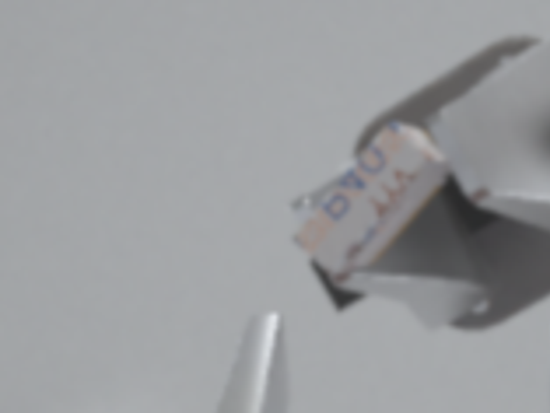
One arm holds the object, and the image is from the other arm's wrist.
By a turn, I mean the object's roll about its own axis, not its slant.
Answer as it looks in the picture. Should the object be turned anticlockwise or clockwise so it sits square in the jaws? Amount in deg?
Clockwise, 18°
